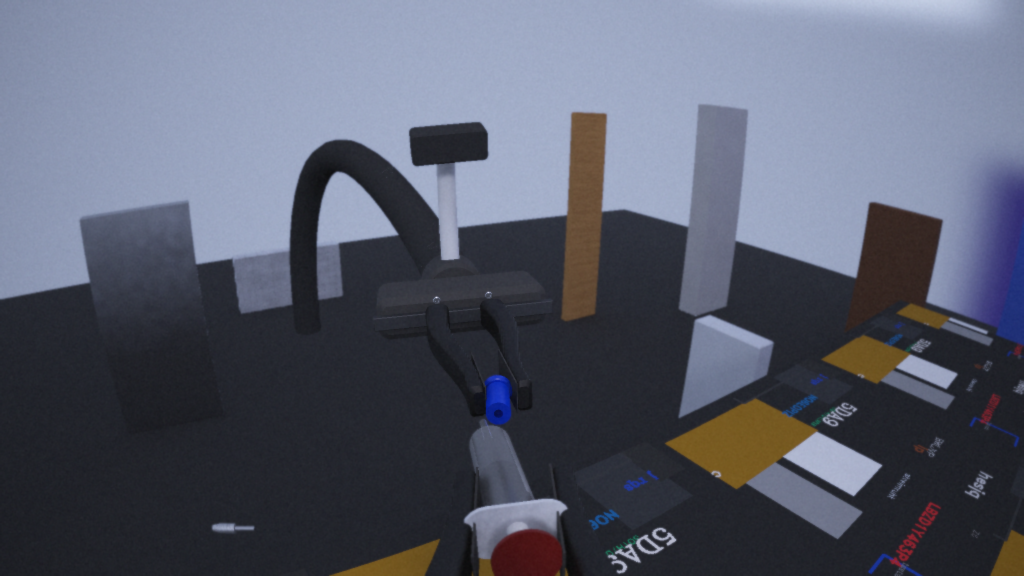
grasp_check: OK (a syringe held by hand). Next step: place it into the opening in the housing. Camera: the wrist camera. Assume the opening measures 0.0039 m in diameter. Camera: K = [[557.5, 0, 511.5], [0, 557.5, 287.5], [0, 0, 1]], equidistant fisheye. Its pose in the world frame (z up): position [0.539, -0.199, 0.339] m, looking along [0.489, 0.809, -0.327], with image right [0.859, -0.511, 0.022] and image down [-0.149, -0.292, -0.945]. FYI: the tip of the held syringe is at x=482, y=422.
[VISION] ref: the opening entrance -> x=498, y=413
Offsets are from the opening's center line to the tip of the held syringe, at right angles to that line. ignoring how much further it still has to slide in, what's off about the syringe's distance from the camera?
it's too far
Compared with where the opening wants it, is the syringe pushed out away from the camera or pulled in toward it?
Pushed out
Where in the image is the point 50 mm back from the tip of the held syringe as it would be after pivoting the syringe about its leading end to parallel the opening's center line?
x=482, y=492
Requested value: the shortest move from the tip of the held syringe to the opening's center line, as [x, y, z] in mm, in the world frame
[5.8, -2.9, 2.5]
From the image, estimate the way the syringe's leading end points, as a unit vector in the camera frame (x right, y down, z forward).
[-0.16, -0.14, 0.98]
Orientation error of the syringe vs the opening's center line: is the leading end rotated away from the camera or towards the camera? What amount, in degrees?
Away, 7°
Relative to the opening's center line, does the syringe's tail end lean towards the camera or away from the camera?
Towards
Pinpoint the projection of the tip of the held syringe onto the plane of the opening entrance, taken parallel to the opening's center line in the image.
x=483, y=418
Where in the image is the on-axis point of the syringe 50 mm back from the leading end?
x=500, y=477
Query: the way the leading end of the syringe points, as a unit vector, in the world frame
[0.36, 0.91, -0.19]
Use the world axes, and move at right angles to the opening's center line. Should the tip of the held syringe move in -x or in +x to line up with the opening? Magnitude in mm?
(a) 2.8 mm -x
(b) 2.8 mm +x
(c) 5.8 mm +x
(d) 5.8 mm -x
c
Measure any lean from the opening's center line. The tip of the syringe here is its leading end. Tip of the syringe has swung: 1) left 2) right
1
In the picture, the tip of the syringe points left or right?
left
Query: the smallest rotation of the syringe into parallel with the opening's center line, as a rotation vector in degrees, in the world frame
[6, -4, -7]
